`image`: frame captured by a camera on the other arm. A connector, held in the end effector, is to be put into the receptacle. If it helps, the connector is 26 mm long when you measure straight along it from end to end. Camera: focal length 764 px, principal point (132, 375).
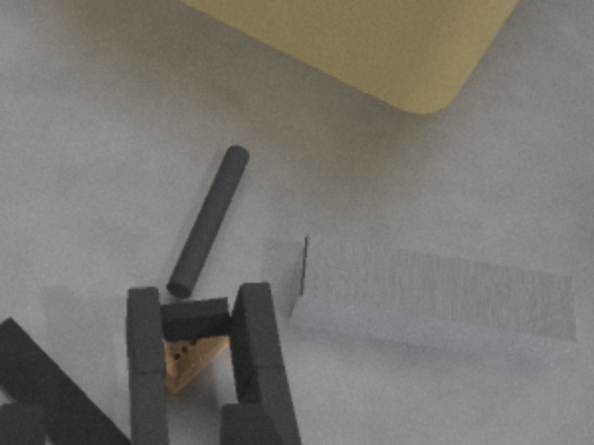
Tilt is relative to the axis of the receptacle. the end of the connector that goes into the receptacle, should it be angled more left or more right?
left
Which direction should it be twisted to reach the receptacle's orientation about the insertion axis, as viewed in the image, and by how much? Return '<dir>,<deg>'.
counterclockwise,41
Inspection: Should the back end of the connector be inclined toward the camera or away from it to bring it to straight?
The back end should be inclined 13° away from the camera.
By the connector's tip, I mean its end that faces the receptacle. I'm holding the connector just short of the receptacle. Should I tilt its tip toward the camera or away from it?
Toward the camera.
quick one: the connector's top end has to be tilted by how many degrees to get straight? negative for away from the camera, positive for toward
-13°
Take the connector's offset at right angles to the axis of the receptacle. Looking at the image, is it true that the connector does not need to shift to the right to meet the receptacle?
Yes
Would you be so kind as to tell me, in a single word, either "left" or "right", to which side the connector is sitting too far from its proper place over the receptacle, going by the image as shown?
right
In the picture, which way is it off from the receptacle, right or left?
right
